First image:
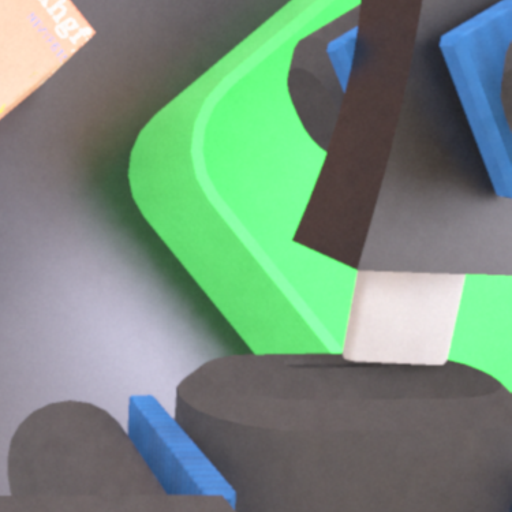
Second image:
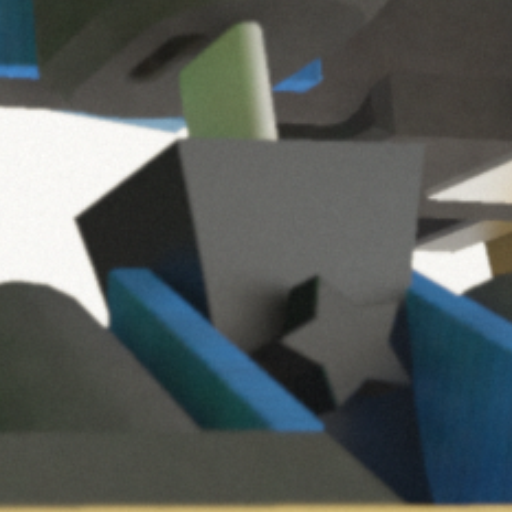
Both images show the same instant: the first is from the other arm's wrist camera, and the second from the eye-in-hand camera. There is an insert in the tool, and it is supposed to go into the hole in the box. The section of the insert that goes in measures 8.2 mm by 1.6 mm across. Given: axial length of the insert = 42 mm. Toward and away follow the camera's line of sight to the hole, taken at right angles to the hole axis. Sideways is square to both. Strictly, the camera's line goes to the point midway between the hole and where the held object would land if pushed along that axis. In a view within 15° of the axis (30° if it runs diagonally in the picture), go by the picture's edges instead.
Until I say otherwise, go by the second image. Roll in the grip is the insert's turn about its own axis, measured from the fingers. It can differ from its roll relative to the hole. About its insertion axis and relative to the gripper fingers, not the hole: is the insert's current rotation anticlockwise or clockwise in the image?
clockwise
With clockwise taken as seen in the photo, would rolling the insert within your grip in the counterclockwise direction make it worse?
No
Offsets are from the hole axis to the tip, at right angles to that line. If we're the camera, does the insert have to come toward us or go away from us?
away from us
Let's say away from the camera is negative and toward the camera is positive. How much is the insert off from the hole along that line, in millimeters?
+2.5 mm
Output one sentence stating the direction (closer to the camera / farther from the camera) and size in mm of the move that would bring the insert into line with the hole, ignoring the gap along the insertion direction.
Move it 2.5 mm farther from the camera.
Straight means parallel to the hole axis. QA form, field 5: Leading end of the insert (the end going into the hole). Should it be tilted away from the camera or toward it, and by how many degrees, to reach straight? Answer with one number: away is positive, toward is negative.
-3°
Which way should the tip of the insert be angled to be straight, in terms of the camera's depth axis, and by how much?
Toward the camera, 3°
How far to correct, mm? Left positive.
3.2 mm
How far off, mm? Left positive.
-3.2 mm
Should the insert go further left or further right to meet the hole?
left
